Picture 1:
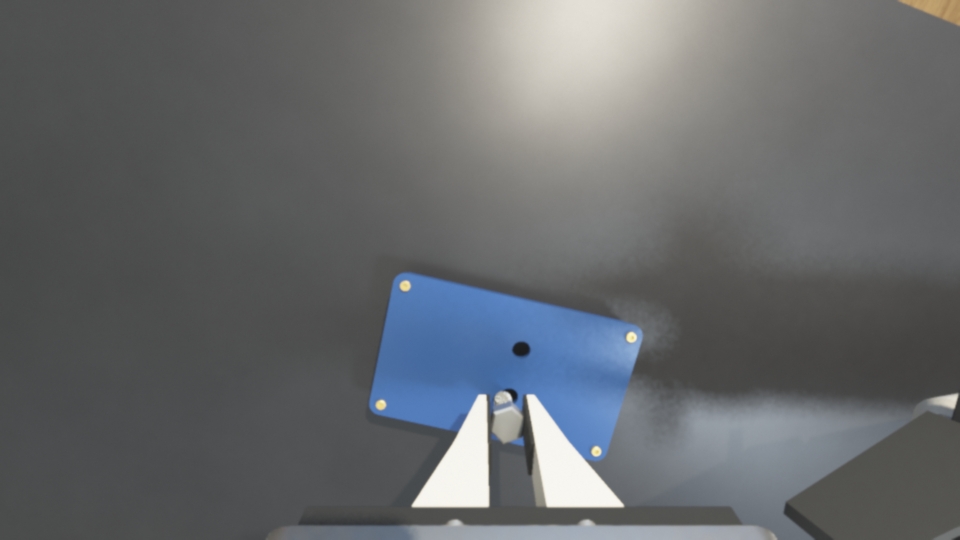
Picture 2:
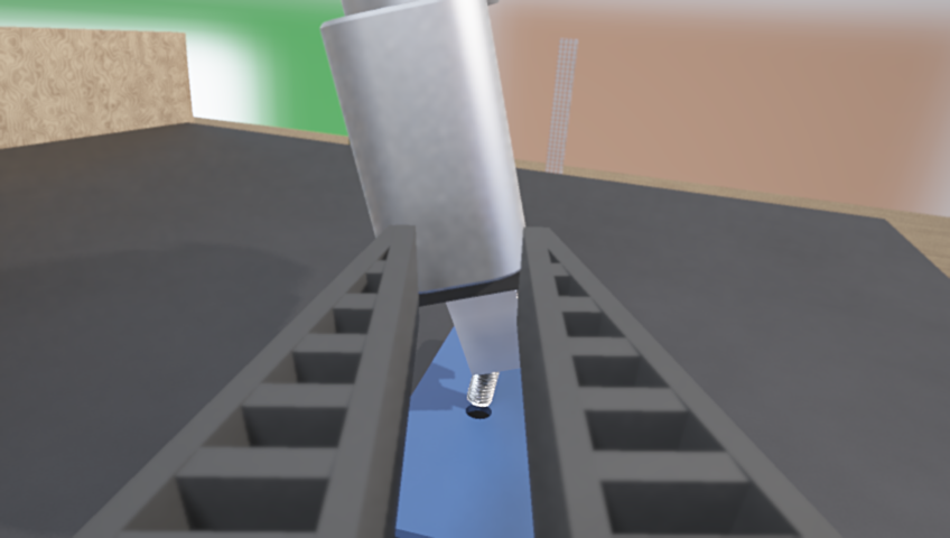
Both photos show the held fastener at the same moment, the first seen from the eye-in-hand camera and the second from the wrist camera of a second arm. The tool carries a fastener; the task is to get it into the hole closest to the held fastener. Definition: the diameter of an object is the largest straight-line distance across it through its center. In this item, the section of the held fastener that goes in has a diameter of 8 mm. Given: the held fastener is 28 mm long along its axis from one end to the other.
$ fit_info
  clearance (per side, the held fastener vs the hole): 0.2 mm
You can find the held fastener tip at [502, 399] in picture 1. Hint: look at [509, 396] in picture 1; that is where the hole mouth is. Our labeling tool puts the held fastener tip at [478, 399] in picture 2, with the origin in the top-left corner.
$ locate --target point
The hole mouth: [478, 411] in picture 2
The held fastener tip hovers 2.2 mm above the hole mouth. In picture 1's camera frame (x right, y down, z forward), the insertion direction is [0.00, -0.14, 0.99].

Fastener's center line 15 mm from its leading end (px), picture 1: [505, 412]
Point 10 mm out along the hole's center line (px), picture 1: [511, 408]
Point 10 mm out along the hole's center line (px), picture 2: [480, 383]
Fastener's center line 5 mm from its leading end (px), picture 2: [482, 386]
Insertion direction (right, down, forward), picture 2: [-0.07, 0.93, 0.36]
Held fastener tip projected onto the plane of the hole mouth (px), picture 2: [478, 405]
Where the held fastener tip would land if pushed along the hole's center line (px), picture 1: [502, 397]
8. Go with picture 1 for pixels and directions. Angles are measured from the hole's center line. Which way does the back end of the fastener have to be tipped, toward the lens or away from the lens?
Away from the lens
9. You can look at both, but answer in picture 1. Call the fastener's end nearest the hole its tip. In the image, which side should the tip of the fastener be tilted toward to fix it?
Right
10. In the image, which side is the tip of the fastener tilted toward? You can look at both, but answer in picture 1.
Left
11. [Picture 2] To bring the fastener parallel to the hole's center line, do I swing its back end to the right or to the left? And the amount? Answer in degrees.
Left, 9.3 deg
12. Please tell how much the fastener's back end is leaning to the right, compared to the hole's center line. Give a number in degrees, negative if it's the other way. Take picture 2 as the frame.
9.3
